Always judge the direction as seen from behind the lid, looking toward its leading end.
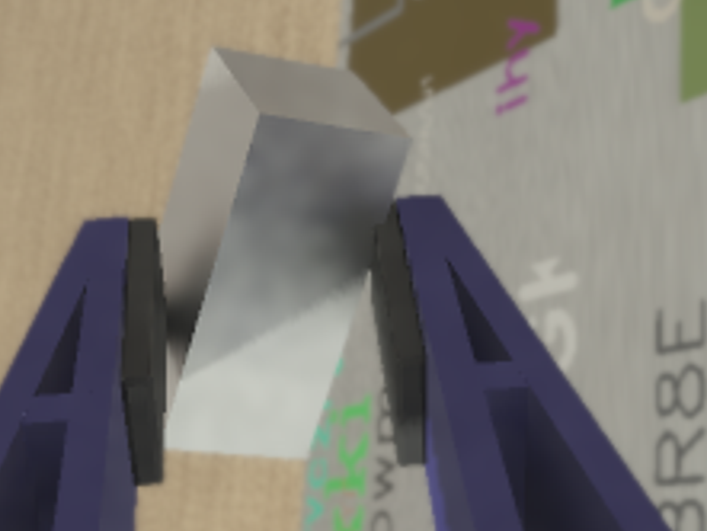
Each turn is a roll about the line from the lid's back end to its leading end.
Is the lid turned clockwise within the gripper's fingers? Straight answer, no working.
yes

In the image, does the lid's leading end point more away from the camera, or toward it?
away
